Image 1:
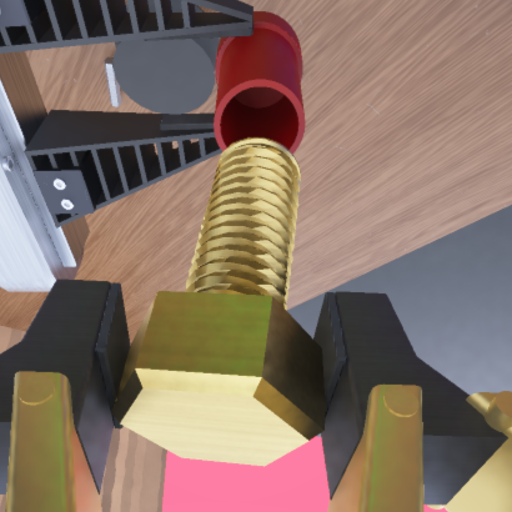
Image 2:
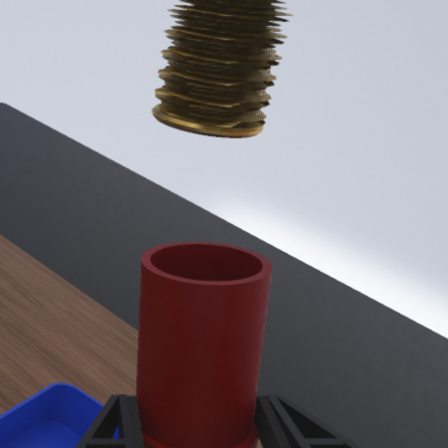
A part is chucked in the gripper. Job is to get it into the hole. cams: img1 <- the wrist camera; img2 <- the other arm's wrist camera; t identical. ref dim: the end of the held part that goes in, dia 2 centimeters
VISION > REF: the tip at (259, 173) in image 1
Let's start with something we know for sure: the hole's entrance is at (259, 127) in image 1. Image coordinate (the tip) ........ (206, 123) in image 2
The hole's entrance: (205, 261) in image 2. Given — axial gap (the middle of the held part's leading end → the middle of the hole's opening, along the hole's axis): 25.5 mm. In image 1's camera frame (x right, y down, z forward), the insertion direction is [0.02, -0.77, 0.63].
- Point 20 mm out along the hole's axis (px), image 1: (259, 168)
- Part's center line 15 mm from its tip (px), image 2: (225, 30)
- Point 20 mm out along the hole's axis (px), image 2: (214, 155)
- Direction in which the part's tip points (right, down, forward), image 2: [-0.11, 0.87, 0.49]
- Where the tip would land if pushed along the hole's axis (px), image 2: (195, 261)
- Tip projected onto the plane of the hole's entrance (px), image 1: (258, 120)

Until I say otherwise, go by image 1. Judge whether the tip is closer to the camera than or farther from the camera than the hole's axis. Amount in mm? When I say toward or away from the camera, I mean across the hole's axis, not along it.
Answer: Closer, 1.9 mm

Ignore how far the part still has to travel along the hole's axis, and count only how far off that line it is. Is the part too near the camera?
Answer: Yes

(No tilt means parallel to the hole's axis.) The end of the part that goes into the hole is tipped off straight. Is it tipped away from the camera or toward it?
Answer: toward

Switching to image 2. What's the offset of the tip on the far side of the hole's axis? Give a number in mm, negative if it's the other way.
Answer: -0.5
